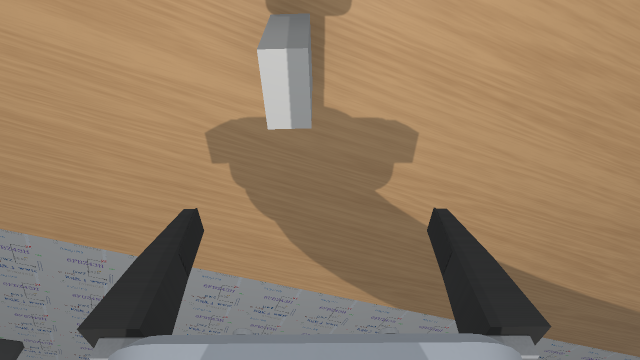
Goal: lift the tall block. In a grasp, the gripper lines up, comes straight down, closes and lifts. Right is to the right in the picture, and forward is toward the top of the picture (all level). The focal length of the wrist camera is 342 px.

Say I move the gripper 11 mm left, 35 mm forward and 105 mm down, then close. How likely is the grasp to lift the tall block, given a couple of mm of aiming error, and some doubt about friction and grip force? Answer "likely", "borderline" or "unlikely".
likely

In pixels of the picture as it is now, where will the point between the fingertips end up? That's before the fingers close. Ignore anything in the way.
[296, 41]

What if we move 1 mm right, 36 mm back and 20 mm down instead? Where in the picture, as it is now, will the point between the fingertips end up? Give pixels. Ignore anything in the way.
[318, 240]

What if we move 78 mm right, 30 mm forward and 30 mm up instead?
[606, 220]

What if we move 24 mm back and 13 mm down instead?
[316, 236]

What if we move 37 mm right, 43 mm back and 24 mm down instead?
[387, 243]

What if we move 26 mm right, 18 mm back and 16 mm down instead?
[372, 221]

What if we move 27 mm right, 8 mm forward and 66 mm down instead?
[366, 117]

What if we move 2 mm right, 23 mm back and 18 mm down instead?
[320, 225]

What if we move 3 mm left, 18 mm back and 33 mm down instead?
[309, 196]
